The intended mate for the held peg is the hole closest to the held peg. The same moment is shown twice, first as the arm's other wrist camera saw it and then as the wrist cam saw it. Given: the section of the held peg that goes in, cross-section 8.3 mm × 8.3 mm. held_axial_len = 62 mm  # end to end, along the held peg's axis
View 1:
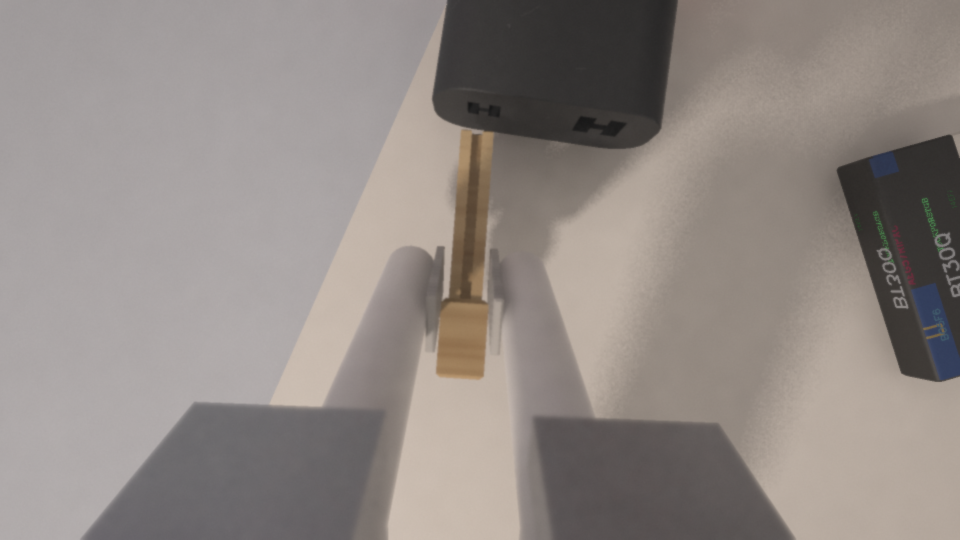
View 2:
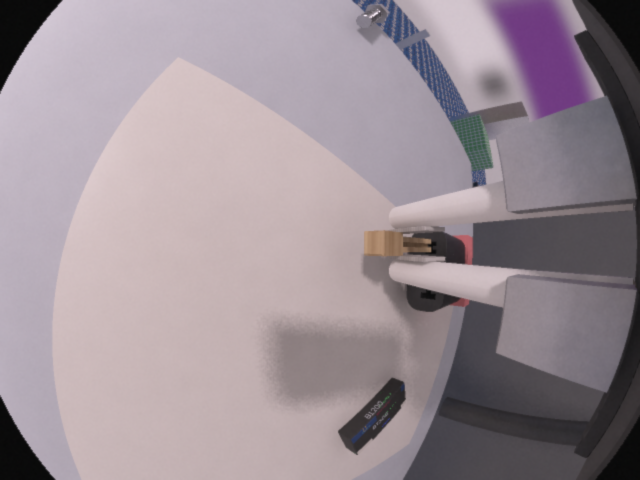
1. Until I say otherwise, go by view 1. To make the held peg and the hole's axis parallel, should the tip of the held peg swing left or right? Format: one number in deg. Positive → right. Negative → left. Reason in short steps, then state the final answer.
Tip at [477, 135]
50 mm back along its center line: [463, 327]
If it were straight, that would be at [448, 325]
The difference has a component of 14.8 px right
At about 3.93 px/mm, that's 14.8 / 3.93 = 3.8 mm
Its tail end leans asin(3.8 / 50) = 4° that way, so its tip points left
Answer: 4

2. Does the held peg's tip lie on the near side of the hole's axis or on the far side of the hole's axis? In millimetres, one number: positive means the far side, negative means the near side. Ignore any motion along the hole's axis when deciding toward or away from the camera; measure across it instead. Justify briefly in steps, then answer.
View 1: tip at [477, 135], hole at [483, 109]
View 2: tip at [425, 245], hole at [430, 247]
Let g be the gap along the axis, d the offset away from view 1's camera, and s the offset to the right in view 1
s ≈ -0.8 mm
In view 1 it looks 6.6 mm out along the axis: 0.94 g + 0.33 d = 6.6
In view 2 it looks 3.9 mm out along the axis: 0.4 g + 0.9 d - 0.16 s = 3.9
Solving: g = 6.6 mm, d = 1.3 mm
Answer: 1.3
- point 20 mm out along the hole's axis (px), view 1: [472, 185]
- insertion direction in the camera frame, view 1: [0.15, -0.99, 0.05]
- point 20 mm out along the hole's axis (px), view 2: [418, 244]
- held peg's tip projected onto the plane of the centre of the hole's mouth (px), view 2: [429, 246]
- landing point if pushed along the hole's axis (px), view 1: [480, 111]
